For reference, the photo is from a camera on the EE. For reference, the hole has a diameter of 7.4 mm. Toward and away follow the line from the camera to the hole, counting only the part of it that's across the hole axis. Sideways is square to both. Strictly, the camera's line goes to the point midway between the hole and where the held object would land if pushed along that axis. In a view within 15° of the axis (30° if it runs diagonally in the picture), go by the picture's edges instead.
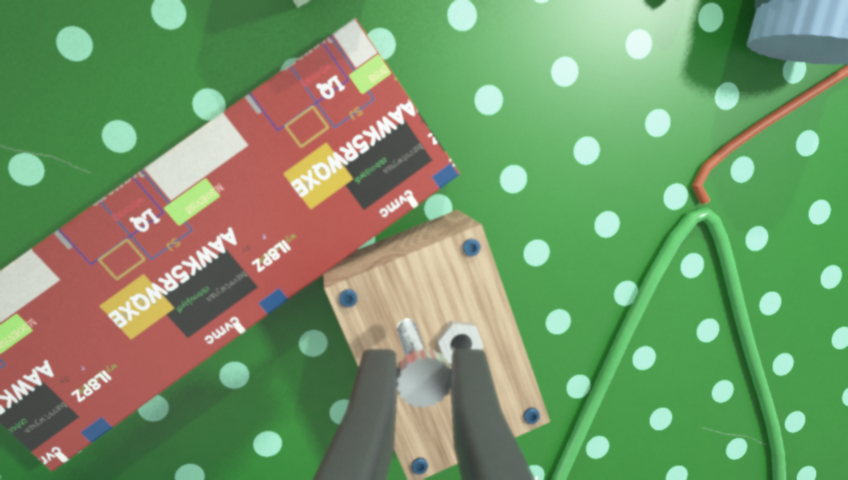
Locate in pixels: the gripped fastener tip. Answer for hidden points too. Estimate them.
(406, 327)
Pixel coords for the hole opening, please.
(461, 344)
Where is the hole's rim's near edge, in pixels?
(456, 335)
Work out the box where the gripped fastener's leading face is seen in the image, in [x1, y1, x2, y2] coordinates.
[397, 318, 416, 336]
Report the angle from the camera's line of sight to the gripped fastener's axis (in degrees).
28
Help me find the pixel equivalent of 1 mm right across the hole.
3.1
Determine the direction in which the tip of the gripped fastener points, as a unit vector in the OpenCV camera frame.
[-0.18, -0.31, 0.93]
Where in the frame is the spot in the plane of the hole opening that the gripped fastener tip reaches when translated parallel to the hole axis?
(403, 320)
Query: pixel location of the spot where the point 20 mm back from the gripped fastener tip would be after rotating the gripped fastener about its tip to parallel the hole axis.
(418, 352)
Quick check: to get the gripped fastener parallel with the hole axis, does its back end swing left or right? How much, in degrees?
3° right
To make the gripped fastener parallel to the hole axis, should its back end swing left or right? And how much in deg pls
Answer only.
3° right
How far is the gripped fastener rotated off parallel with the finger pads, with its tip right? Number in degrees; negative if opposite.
-10
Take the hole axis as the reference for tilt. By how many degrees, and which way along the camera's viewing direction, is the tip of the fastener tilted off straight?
6° toward the camera
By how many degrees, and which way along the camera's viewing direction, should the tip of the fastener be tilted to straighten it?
6° away from the camera
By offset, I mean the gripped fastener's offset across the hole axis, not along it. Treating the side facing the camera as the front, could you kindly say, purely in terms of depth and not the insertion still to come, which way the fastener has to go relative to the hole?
Toward the back
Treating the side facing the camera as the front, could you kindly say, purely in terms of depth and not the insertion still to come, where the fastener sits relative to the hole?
In front of it
